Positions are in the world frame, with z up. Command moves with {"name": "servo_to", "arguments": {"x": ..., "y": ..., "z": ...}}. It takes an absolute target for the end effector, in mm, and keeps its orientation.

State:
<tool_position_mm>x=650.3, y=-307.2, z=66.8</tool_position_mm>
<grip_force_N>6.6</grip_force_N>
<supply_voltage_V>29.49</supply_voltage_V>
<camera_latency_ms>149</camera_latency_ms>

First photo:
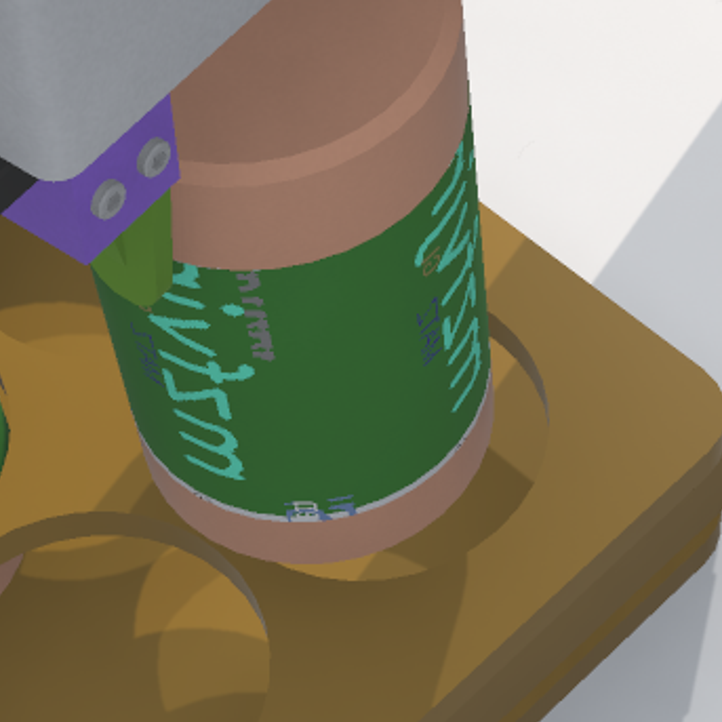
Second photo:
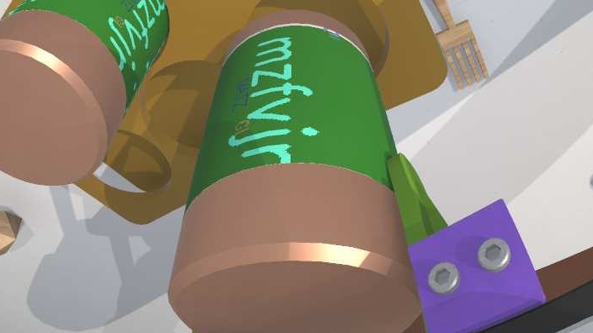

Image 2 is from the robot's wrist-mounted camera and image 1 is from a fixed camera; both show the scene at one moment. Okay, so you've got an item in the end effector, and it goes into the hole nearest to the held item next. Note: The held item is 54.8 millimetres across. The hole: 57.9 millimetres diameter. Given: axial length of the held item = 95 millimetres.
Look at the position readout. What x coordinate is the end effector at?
650.3

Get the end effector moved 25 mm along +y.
{"name": "servo_to", "arguments": {"x": 650.3, "y": -282.2, "z": 66.8}}

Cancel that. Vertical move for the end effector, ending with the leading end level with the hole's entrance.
{"name": "servo_to", "arguments": {"x": 650.3, "y": -307.2, "z": 53.6}}
